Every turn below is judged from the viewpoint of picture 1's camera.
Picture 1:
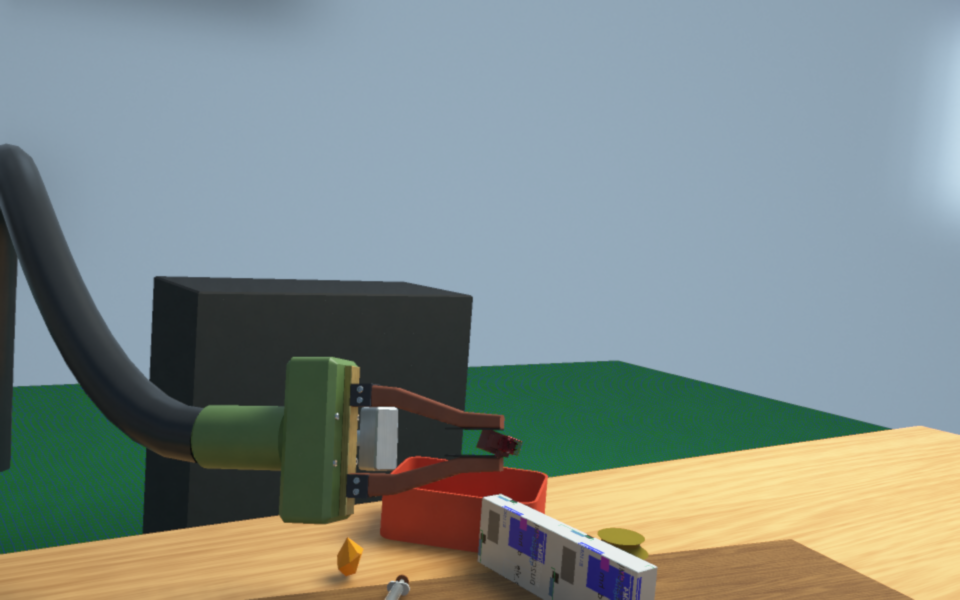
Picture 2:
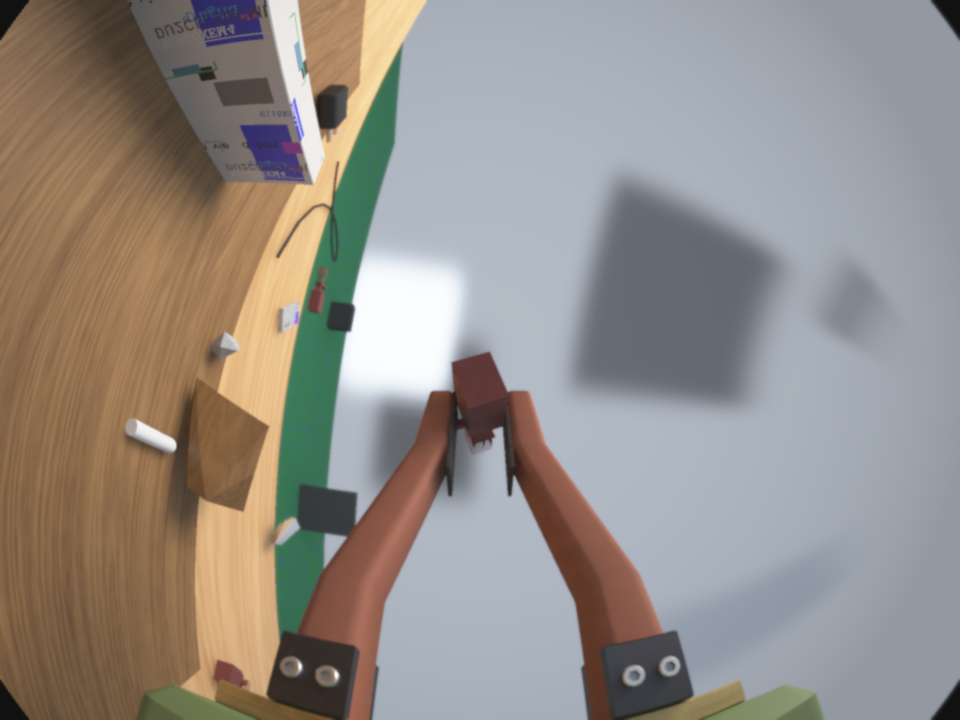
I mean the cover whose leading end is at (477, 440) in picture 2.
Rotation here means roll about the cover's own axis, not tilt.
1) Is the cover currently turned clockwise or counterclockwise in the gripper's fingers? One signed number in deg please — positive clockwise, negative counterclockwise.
19
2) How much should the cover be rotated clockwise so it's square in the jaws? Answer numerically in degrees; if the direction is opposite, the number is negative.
-19
